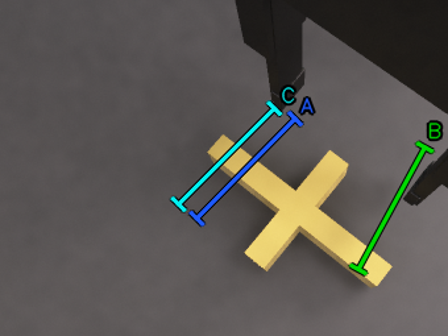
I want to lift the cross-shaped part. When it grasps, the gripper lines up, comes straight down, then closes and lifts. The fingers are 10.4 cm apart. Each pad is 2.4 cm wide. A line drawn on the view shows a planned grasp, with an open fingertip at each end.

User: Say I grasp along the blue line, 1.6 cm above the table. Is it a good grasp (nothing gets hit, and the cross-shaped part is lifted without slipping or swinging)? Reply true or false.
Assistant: true
